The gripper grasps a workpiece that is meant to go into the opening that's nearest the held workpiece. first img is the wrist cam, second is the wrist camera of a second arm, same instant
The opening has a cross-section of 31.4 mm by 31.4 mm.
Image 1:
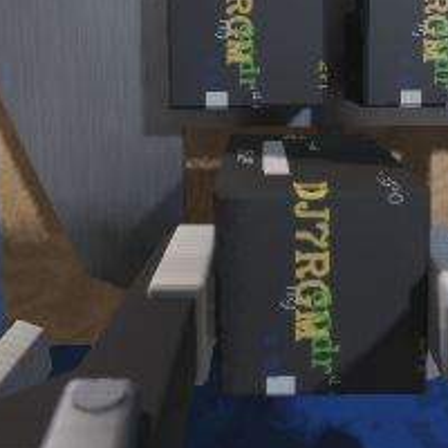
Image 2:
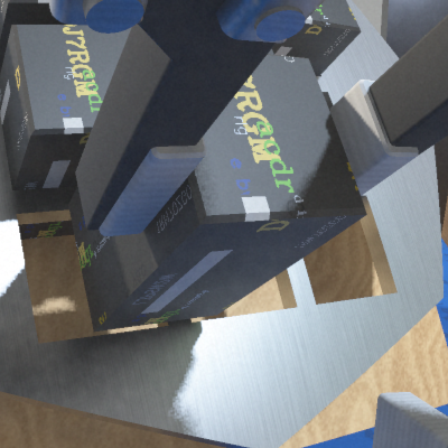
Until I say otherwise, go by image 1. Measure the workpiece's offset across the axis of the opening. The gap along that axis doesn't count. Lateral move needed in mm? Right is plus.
-11.0 mm

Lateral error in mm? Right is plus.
11.0 mm
